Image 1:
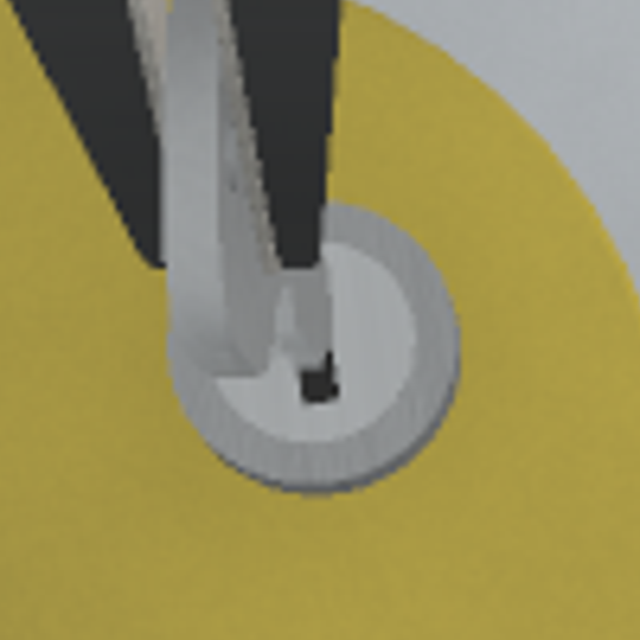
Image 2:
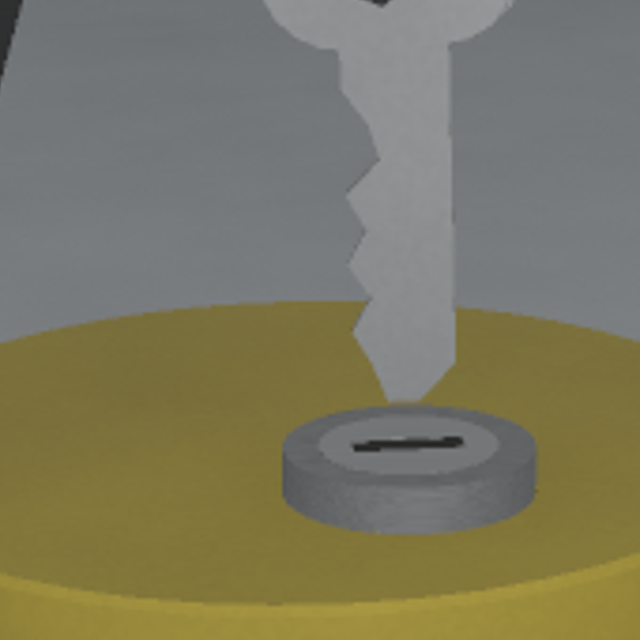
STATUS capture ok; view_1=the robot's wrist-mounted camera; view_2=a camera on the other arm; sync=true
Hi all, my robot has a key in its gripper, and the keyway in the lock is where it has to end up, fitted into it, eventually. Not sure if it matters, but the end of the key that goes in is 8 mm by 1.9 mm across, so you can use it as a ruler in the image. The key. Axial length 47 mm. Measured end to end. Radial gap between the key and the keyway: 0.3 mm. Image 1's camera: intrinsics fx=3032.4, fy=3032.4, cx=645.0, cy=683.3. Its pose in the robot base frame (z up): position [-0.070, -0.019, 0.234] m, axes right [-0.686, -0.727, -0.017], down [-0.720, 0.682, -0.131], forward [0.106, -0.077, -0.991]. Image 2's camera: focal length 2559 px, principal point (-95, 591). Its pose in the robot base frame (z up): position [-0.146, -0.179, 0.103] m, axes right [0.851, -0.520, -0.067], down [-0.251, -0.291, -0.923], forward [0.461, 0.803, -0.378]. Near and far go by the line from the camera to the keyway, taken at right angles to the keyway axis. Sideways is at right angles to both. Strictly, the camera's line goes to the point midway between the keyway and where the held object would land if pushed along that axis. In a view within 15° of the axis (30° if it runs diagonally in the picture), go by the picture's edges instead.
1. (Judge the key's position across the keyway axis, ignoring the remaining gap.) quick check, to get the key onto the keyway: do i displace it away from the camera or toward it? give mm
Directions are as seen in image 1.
away from the camera, 0.7 mm
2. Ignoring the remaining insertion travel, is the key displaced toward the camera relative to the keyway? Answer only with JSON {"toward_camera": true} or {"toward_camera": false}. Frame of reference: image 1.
{"toward_camera": true}
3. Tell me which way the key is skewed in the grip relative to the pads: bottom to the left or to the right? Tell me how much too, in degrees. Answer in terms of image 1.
Right, 1°
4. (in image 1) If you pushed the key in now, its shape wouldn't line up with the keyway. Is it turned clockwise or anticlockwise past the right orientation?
It's turned clockwise past it.
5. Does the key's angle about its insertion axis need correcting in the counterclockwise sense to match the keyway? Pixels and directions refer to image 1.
Yes.
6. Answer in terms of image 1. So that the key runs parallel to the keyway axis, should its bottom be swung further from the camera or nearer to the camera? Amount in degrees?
Nearer, 1°
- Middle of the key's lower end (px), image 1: (319, 330)
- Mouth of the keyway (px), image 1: (312, 341)
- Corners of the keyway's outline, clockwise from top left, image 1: (284, 283), (320, 276), (340, 400), (303, 406)
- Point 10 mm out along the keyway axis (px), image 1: (292, 303)
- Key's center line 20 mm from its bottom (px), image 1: (272, 258)
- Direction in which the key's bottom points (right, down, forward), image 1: [0.03, 0.10, 0.99]
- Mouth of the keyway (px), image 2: (408, 444)
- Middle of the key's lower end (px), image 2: (404, 397)
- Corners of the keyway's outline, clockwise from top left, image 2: (350, 442), (460, 436), (466, 447), (354, 452)
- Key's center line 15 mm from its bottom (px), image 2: (398, 208)
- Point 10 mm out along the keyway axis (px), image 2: (408, 322)
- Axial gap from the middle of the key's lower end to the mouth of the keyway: 4.2 mm
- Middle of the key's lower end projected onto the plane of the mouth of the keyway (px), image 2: (403, 448)
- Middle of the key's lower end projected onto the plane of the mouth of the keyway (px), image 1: (326, 345)
